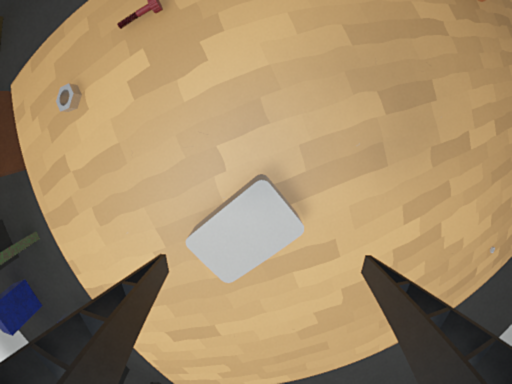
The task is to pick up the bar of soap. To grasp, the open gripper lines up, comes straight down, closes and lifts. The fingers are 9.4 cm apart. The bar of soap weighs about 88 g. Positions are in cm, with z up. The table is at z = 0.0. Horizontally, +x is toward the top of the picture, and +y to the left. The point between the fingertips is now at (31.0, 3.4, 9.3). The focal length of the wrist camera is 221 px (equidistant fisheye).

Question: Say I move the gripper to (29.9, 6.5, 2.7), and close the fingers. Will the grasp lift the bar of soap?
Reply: No

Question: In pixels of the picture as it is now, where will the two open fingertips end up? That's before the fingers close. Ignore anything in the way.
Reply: (164, 226) and (285, 230)

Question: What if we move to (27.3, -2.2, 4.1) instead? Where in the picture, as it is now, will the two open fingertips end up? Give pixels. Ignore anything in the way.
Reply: (275, 268) and (386, 261)

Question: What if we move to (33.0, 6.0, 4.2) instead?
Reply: (156, 194) and (297, 196)

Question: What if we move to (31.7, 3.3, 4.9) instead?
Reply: (191, 216) and (338, 218)
